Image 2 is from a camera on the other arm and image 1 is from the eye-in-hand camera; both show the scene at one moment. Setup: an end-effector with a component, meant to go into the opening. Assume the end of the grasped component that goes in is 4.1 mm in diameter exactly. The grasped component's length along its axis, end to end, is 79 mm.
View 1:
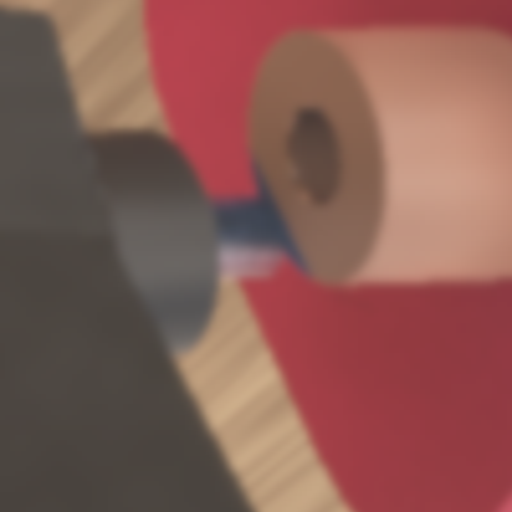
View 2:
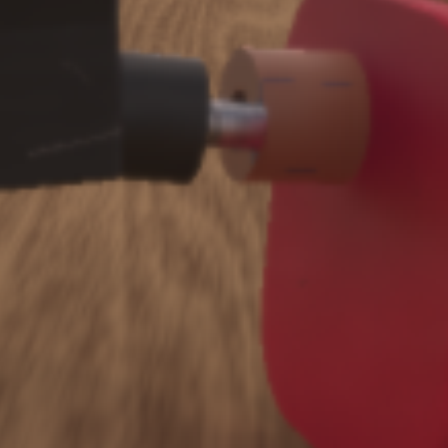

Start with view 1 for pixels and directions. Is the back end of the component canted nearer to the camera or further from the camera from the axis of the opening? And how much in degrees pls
4° nearer
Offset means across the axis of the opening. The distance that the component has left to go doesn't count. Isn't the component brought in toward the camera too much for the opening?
No
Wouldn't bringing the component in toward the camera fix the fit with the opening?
Yes
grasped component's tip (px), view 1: (262, 234)
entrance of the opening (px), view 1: (313, 154)
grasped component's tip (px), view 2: (259, 128)
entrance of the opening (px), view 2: (238, 115)
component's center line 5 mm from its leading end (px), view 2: (205, 123)
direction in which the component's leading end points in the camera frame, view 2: [0.97, 0.09, 0.24]
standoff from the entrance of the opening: 0.3 mm
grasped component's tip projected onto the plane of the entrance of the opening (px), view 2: (263, 128)
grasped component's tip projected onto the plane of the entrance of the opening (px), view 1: (267, 233)
